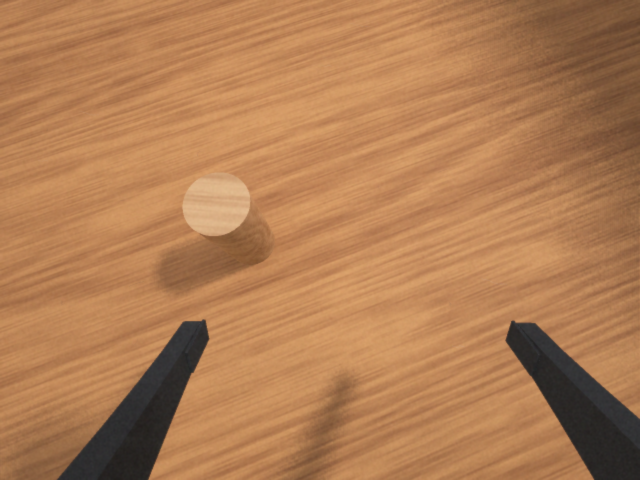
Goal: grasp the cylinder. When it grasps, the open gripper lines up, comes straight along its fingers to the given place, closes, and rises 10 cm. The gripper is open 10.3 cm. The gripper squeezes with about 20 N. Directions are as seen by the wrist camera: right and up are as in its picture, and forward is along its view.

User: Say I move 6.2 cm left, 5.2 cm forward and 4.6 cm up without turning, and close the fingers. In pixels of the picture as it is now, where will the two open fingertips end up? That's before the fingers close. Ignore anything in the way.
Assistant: (121, 209) and (323, 208)

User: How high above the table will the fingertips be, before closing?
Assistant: 5.3 cm

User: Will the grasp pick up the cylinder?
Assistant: Yes.

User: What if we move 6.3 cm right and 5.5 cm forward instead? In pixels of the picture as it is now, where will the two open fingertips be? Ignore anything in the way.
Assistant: (366, 299) and (567, 300)

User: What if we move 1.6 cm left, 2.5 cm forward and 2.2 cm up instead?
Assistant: (190, 261) and (434, 261)

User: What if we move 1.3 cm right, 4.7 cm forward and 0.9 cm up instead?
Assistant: (266, 283) and (477, 283)

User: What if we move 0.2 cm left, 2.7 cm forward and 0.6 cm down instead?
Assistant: (225, 325) and (465, 326)

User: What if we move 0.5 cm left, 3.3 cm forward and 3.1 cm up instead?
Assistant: (222, 238) and (453, 238)

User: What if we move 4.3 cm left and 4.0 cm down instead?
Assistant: (84, 444) and (382, 448)

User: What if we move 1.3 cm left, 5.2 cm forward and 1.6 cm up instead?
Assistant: (218, 268) and (421, 269)

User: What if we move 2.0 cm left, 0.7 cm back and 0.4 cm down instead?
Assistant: (140, 347) and (458, 349)
